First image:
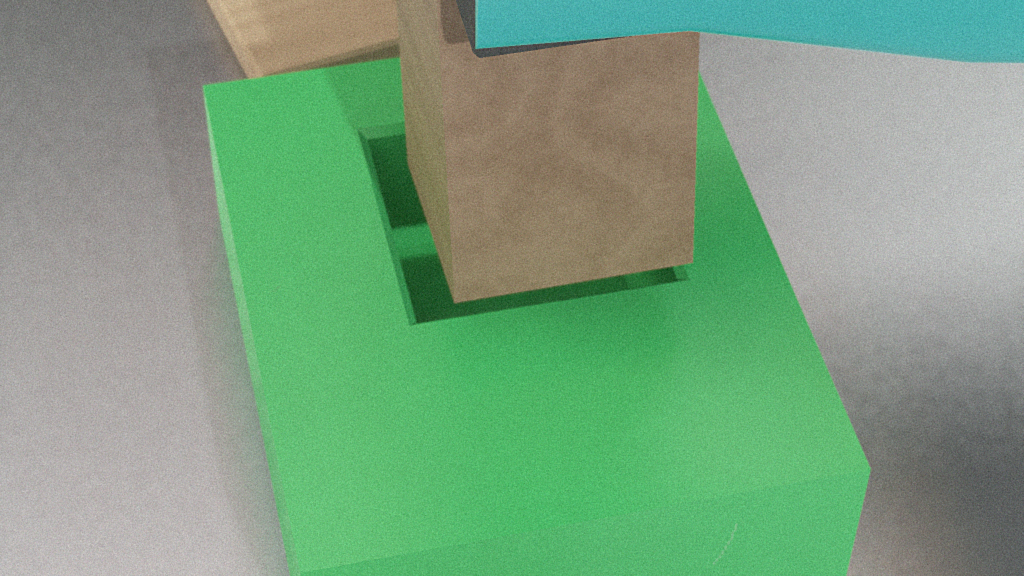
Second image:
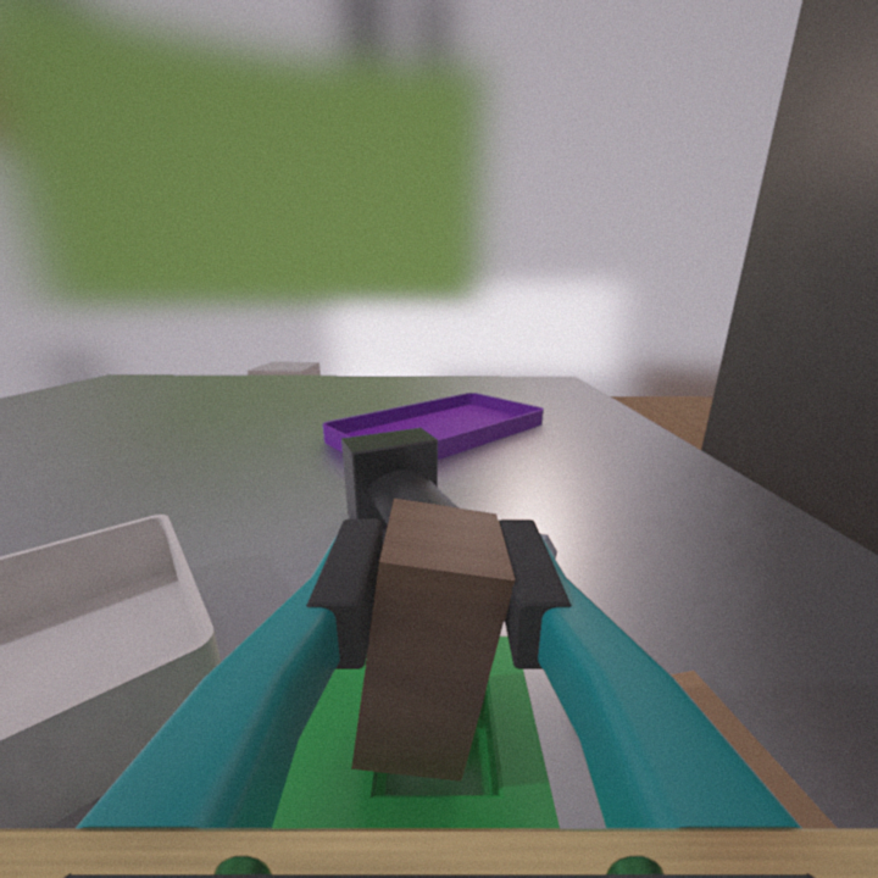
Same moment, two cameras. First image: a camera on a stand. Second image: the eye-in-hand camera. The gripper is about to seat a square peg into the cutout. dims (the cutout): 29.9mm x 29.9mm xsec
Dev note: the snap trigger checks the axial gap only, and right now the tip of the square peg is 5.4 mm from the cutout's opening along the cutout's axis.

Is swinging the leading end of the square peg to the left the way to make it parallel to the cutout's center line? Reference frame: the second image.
No
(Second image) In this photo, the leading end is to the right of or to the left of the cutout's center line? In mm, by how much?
Left, 7.3 mm
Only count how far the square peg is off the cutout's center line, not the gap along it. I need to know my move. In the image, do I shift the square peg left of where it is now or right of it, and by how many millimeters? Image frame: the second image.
Right of it, 7.3 mm
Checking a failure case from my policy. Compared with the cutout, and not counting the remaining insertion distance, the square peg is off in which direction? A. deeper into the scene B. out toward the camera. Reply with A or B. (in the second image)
B
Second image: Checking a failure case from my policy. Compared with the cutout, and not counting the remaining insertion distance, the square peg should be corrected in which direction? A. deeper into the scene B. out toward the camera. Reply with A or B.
A
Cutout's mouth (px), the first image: (518, 201)
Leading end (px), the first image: (545, 211)
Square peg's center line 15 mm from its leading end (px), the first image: (542, 99)
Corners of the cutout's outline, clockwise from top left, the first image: (366, 133), (610, 97), (678, 274), (416, 317)
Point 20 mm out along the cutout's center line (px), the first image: (521, 72)
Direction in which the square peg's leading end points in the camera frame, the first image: [0.03, 0.78, 0.63]
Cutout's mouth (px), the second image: (437, 730)
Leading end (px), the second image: (410, 720)
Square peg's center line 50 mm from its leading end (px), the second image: (441, 563)
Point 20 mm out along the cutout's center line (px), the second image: (437, 674)
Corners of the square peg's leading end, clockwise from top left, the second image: (369, 672), (456, 682), (461, 781), (351, 769)
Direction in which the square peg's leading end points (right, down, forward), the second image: [-0.16, 0.94, 0.31]
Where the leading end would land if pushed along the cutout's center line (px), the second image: (410, 735)
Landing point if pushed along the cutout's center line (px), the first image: (544, 244)
